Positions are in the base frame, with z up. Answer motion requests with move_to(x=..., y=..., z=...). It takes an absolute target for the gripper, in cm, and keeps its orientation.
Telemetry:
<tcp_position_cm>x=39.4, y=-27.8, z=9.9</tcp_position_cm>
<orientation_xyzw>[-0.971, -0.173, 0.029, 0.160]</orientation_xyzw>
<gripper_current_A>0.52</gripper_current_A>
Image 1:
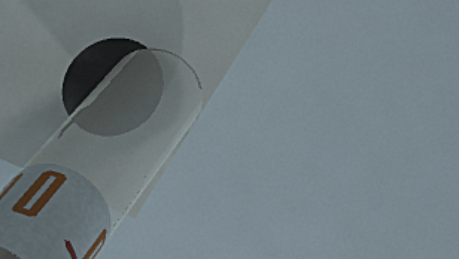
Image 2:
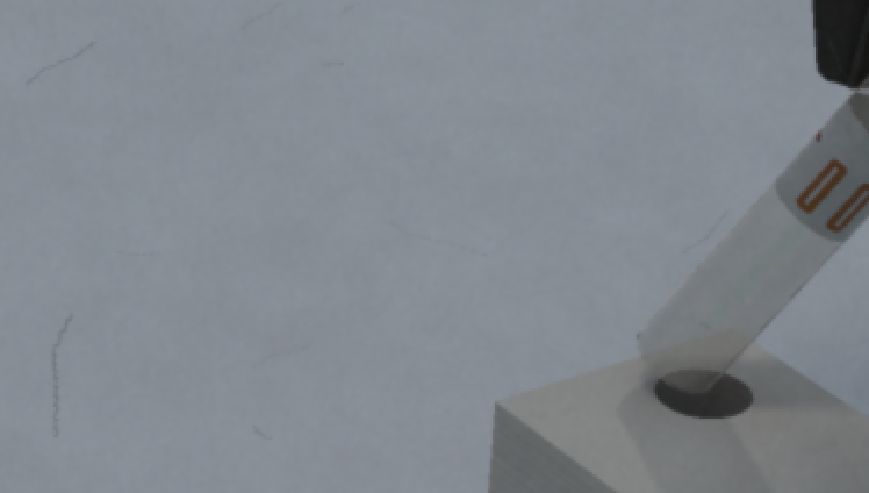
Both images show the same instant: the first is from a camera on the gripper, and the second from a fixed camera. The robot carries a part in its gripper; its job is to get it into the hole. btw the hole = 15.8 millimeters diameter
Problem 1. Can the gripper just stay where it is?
move_to(x=39.4, y=-27.8, z=9.9)
